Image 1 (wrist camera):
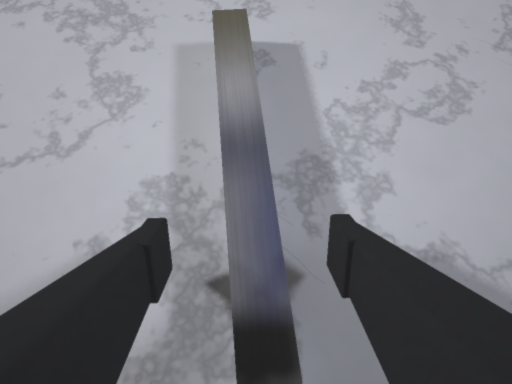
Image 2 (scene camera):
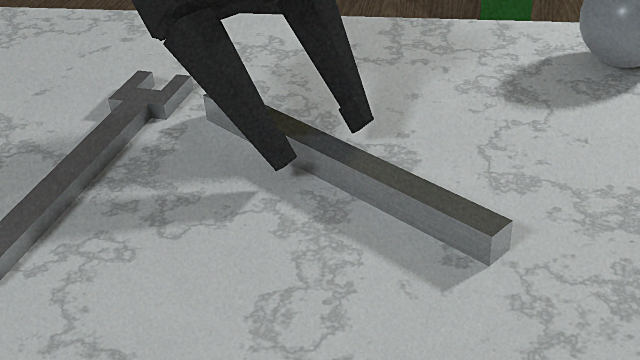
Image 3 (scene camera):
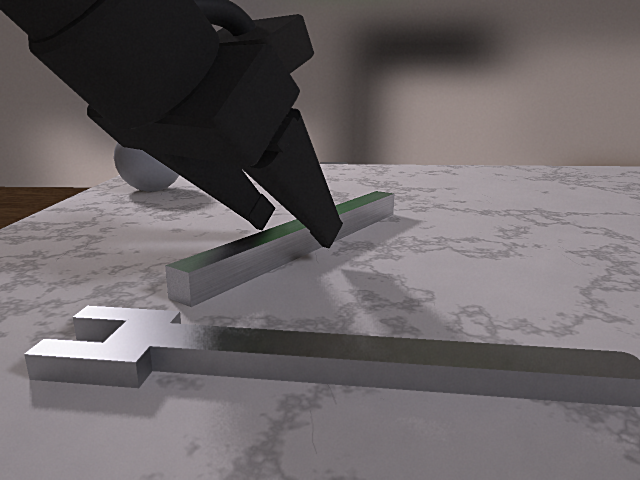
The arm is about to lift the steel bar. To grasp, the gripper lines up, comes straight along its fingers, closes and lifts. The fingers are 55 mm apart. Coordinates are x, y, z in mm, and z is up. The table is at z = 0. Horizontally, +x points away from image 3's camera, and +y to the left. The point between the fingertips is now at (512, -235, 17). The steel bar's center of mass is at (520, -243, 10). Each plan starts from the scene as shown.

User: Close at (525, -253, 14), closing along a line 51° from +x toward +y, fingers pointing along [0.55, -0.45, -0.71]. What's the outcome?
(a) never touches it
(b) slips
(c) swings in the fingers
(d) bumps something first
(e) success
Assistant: e

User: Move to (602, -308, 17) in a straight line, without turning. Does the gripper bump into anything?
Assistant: No

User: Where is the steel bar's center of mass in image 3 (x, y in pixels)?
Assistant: (308, 233)

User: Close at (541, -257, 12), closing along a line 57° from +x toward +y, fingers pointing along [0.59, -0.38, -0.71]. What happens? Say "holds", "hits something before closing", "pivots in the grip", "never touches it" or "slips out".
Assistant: holds

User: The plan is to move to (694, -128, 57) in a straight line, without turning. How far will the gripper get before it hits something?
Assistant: About 18 mm

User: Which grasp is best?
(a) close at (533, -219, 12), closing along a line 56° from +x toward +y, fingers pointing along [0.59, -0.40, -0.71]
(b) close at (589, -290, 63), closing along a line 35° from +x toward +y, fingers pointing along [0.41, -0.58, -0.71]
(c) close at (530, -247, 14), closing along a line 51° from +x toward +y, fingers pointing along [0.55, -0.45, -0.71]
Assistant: (c)
